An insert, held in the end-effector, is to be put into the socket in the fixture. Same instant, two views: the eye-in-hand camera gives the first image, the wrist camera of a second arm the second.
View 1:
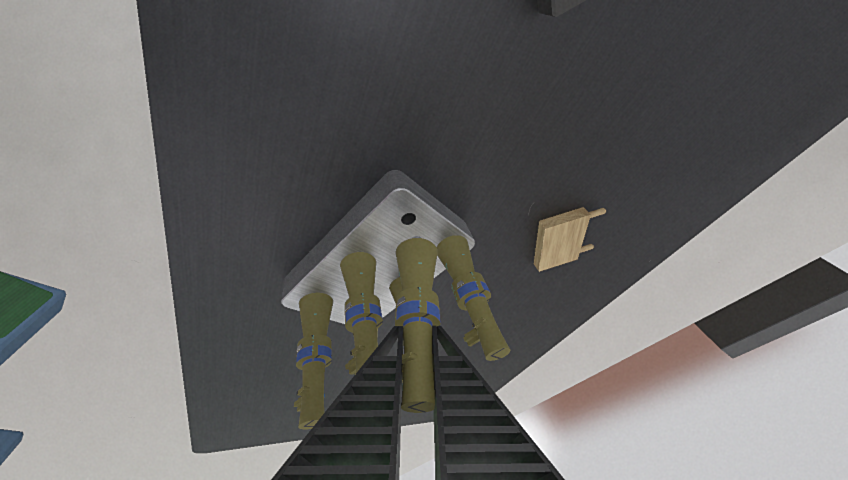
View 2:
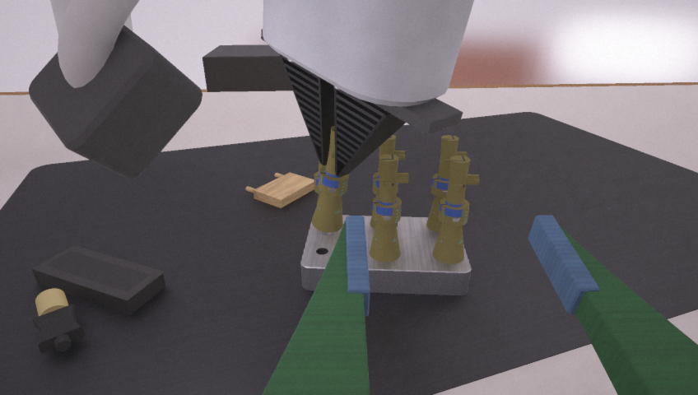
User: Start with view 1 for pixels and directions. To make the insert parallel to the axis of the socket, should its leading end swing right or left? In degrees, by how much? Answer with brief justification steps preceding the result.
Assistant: Leading end at [416, 240]
50 mm back along its center line: [417, 340]
If it were straight, that would be at [446, 336]
The difference has a component of 28.4 px left
At about 2.82 px/mm, that's 28.4 / 2.82 = 10.1 mm
Its rear end leans asin(10.1 / 50) = 12° that way, so its leading end points right
Answer: 12° left

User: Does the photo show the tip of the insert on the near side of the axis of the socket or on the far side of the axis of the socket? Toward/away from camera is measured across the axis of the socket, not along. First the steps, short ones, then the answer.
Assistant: View 1: leading end at [416, 240], socket at [408, 219]
View 2: leading end at [325, 232], socket at [322, 251]
Let g be the gap along the axis, d the offset away from view 1's camera, and s the offset to the right in view 1
s ≈ 0.5 mm
In view 1 it looks 11.1 mm out along the axis: 0.65 g + 0.76 d = 11.1
In view 2 it looks 2.7 mm across the axis (right is positive): 0.63 d - 0.78 s = 2.7
Solving: g = 11.3 mm, d = 4.9 mm
Answer: Far side
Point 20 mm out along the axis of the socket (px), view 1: [417, 247]
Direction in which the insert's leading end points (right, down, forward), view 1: [-0.02, -0.69, 0.73]
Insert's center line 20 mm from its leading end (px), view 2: [329, 206]
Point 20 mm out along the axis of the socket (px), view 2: [321, 223]
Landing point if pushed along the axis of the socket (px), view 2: [326, 247]
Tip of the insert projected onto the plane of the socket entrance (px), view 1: [411, 225]
